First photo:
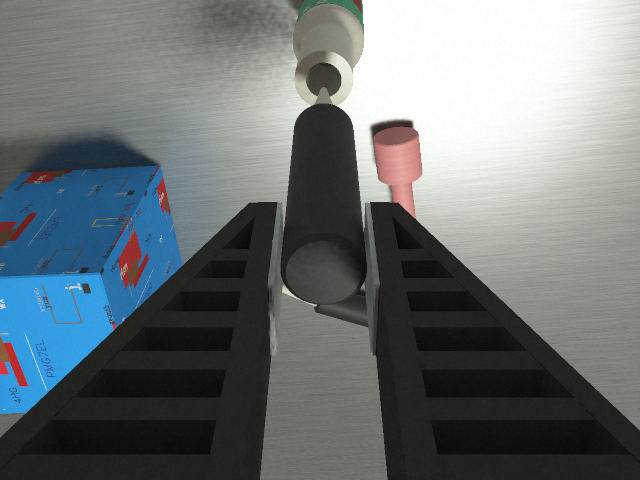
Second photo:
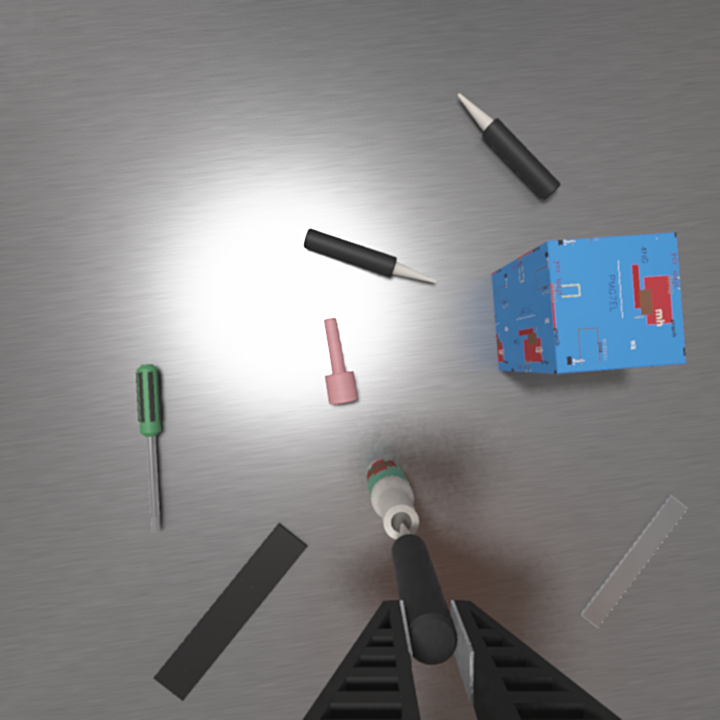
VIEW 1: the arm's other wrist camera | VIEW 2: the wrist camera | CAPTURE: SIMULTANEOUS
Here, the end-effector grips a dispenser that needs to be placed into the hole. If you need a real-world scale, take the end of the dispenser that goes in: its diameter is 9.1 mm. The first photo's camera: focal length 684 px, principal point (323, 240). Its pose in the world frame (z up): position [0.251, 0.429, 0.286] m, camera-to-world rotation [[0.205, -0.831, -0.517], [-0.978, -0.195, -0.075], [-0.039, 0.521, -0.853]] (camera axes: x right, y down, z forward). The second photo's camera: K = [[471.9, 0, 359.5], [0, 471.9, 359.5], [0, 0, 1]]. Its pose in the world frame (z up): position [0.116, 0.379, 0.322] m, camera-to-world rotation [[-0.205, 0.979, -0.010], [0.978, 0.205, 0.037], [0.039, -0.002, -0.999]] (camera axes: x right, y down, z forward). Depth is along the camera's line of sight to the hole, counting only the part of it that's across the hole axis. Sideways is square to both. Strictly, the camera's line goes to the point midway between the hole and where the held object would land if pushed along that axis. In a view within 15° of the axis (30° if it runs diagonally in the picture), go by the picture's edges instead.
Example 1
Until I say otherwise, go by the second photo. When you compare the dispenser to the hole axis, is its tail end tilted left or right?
left
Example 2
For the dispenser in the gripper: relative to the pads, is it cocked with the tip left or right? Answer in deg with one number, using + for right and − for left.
0
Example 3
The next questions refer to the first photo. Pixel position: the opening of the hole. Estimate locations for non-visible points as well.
(323, 80)
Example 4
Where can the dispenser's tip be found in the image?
(323, 90)
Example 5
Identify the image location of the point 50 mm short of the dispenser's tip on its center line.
(323, 166)
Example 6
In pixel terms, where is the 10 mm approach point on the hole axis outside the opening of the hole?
(322, 91)
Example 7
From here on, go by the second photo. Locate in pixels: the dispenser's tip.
(402, 525)
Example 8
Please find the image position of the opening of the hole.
(401, 522)
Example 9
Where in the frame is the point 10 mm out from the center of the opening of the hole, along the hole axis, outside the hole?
(404, 529)
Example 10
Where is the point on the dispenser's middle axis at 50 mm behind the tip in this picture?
(414, 573)
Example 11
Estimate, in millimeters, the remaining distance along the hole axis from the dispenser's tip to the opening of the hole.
6.4 mm
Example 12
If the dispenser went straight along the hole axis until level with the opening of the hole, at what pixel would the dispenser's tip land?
(400, 520)
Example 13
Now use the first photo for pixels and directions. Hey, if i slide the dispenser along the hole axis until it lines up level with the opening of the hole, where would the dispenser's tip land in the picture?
(324, 82)
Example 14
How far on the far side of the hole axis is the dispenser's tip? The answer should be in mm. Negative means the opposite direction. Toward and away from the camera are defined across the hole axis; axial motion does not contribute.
0.7
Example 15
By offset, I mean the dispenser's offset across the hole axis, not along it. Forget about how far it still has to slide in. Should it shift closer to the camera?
Yes
